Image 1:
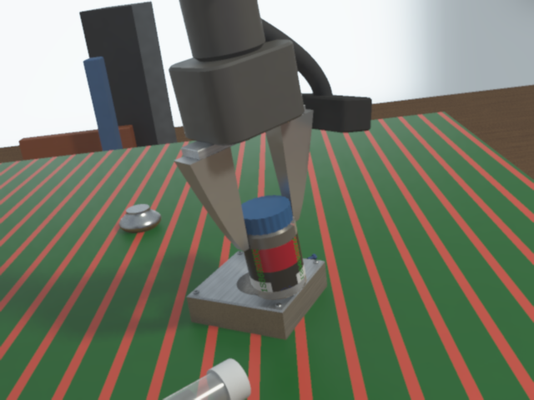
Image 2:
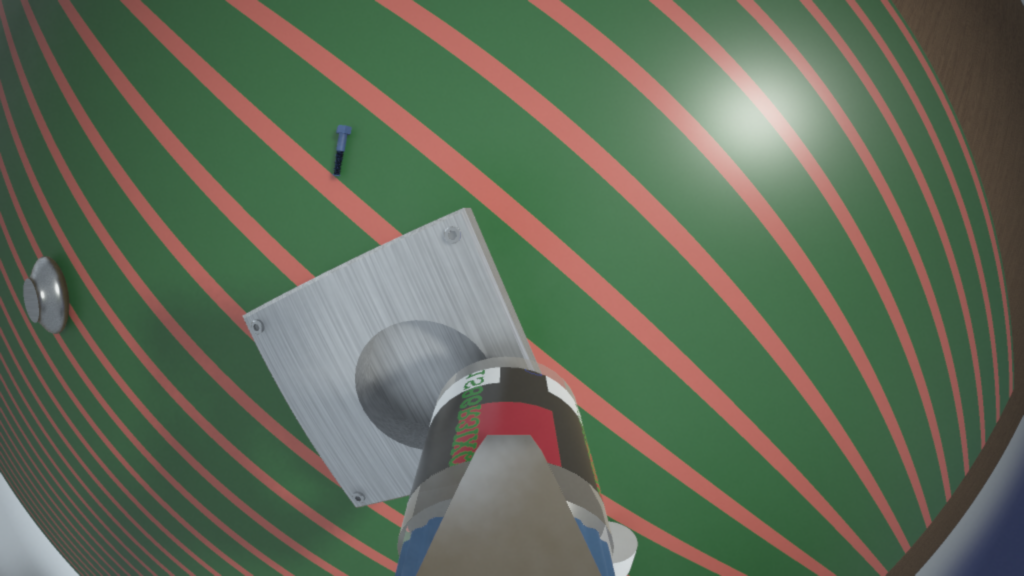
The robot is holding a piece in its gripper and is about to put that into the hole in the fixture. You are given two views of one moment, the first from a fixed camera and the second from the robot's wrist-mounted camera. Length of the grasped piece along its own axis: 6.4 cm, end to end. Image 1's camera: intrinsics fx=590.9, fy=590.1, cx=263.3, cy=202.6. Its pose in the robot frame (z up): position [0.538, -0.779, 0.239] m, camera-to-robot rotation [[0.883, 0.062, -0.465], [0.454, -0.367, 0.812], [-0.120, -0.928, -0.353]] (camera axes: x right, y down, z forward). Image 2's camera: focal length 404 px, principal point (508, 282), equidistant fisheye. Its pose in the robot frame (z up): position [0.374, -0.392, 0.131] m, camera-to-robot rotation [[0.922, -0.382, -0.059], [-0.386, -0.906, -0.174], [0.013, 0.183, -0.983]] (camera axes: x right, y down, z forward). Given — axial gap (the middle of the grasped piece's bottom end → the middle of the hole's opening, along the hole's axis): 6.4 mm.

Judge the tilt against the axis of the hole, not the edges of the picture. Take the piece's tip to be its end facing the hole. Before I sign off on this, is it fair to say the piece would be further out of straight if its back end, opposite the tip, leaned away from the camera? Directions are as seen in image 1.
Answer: No
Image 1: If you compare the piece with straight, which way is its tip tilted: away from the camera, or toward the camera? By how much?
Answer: Away from the camera, 2.5 degrees
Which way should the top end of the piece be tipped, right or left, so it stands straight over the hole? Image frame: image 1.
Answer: It should be tipped right.
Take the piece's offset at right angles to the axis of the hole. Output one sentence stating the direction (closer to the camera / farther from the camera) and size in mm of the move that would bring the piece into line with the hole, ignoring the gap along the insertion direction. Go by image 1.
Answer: Move it 22 mm farther from the camera.
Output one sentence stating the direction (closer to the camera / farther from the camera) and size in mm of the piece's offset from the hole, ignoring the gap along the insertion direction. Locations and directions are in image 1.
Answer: The piece is 22 mm closer to the camera.
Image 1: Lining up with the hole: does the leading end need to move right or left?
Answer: Left
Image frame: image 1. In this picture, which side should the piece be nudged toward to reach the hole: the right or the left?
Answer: It should be nudged toward the left.
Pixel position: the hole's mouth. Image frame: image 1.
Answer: (264, 280)
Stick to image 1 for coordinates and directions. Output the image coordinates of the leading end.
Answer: (280, 285)
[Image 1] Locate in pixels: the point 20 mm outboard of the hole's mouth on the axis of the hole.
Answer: (261, 257)
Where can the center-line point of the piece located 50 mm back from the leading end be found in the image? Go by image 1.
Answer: (266, 225)
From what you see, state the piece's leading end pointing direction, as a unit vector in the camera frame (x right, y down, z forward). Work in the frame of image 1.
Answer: [0.19, 0.90, 0.39]
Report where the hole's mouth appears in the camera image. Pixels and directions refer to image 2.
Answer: (423, 390)
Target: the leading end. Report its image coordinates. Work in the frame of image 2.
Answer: (506, 416)
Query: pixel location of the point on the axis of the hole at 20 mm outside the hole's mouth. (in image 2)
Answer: (409, 423)
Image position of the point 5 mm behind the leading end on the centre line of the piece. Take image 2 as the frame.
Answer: (506, 426)
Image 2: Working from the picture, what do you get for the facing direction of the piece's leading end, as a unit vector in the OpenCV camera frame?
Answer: [0.00, -0.27, 0.96]
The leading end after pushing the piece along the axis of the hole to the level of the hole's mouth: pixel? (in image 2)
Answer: (506, 405)
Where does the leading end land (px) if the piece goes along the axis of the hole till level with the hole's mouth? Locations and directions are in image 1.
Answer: (280, 293)
